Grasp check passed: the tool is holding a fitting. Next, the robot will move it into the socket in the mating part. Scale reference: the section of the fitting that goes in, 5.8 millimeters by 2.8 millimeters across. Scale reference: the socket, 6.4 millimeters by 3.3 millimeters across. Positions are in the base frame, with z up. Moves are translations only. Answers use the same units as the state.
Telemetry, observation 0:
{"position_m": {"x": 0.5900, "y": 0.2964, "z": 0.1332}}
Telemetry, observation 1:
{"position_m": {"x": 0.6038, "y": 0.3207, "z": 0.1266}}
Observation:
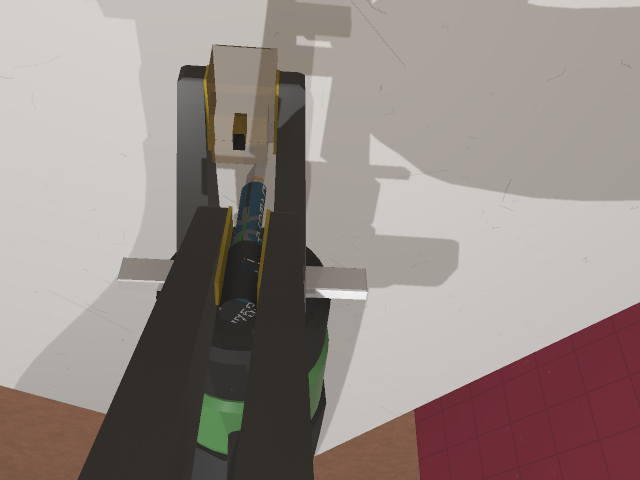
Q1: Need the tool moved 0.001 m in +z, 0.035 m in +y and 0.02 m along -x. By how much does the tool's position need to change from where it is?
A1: {"x": -0.0200, "y": 0.0350, "z": 0.0010}
